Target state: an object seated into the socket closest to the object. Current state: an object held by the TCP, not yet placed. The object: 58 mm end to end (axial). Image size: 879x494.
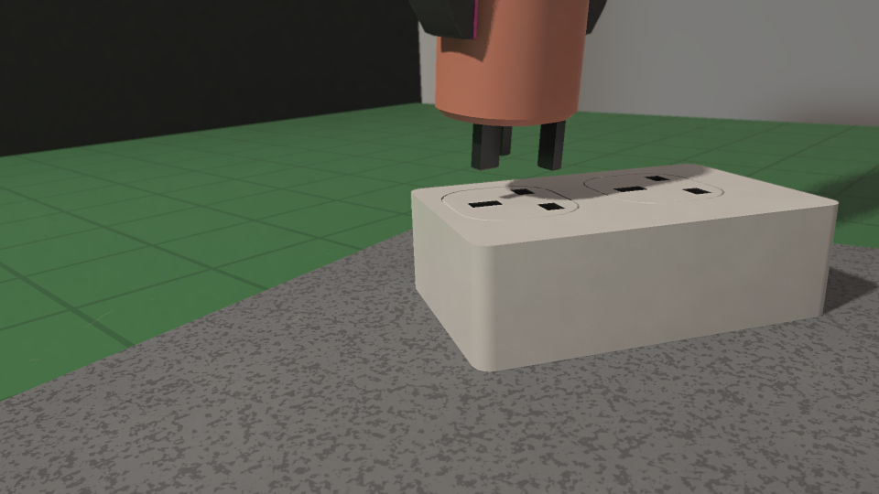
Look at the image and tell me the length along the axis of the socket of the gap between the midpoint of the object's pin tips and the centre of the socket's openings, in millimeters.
10.5 mm
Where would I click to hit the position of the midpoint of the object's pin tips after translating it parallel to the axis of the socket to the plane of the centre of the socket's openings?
(502,197)
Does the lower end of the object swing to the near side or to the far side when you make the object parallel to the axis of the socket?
Near side
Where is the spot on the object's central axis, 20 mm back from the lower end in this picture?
(506,100)
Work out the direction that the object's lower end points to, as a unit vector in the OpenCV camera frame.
[-0.03, 0.93, 0.36]
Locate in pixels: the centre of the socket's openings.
(507,201)
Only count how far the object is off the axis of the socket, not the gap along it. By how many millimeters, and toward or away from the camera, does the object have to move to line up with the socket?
5.5 mm toward the camera.
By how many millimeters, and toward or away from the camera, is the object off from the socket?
5.5 mm away from the camera.
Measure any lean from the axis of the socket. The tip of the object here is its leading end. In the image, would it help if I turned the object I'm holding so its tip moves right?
Yes
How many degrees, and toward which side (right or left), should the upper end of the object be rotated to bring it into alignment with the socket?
4° to the left
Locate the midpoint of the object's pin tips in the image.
(502,164)
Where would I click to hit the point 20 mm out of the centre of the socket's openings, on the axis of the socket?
(507,137)
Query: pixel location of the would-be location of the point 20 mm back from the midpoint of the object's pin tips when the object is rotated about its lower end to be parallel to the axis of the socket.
(501,100)
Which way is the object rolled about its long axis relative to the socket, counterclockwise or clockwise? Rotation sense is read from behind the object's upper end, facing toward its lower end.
Counterclockwise
